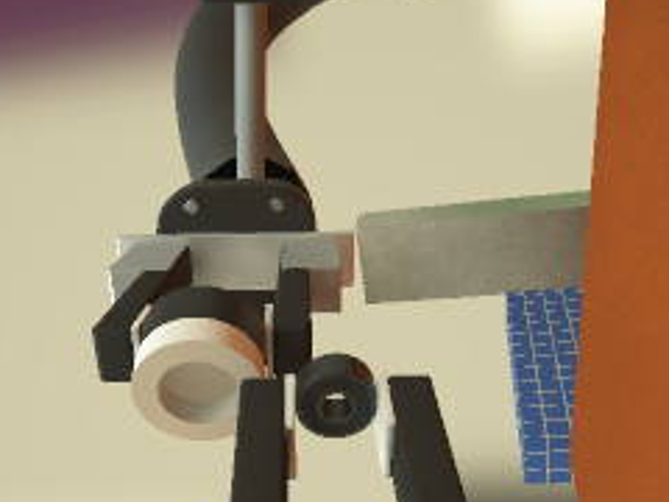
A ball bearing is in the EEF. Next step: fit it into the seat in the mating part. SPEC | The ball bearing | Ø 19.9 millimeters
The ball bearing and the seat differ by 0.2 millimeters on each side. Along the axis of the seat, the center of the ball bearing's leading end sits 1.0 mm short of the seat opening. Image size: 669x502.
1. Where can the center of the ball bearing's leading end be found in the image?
(334, 387)
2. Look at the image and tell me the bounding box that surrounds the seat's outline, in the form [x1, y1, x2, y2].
[157, 361, 239, 423]
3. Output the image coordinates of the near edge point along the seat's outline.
(195, 361)
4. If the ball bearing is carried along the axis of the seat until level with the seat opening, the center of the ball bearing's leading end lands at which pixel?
(334, 384)
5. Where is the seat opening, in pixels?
(198, 393)
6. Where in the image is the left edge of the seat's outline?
(157, 394)
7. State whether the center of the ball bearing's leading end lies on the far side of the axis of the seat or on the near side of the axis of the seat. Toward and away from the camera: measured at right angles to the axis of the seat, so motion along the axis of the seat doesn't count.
Near side
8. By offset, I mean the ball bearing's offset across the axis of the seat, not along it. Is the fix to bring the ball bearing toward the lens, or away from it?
Away from the lens, 3.0 mm.
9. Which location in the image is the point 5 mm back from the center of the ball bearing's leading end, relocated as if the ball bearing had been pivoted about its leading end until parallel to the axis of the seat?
(336, 400)
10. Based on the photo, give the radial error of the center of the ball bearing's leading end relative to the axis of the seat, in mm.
33.6 mm
